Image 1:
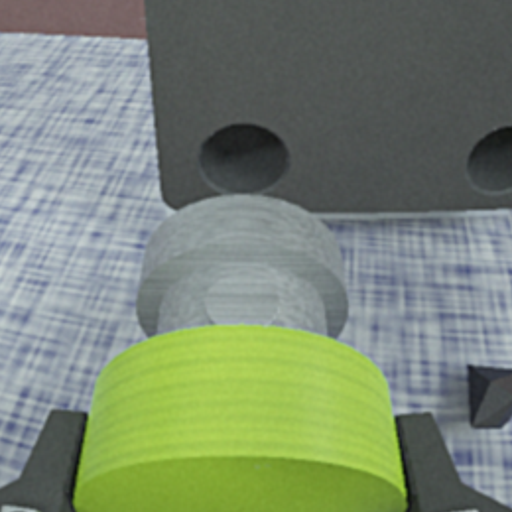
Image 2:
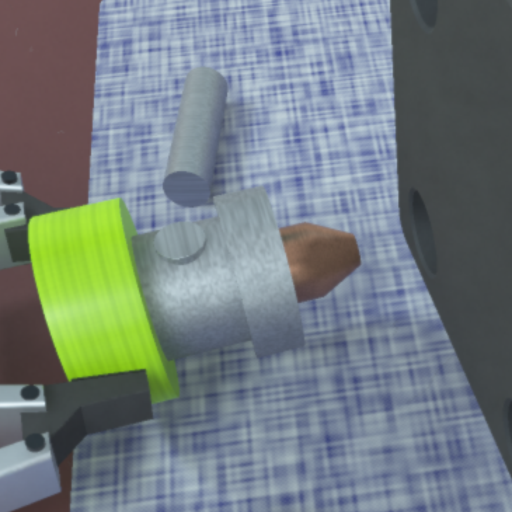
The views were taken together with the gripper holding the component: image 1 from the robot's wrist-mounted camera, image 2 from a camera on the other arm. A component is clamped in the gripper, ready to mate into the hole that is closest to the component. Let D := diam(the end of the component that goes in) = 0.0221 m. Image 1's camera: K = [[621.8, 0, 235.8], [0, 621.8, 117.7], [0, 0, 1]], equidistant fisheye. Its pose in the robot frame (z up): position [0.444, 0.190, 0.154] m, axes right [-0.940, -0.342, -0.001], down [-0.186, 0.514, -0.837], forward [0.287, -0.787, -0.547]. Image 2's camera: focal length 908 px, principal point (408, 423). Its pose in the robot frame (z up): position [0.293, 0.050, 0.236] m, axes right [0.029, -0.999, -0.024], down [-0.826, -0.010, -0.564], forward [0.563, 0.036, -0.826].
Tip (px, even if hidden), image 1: (243, 209)
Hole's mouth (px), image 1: (243, 162)
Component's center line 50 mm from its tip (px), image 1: (241, 369)
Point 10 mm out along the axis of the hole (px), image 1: (243, 184)
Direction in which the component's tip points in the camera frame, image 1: [0.01, -0.55, 0.84]
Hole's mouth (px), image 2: (422, 233)
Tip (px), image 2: (356, 249)
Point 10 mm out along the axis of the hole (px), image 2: (390, 241)
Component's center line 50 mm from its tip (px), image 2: (187, 290)
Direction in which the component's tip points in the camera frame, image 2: [0.95, -0.26, 0.15]
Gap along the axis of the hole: 20 mm
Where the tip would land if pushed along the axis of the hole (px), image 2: (422, 233)
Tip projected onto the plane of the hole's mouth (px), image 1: (243, 162)
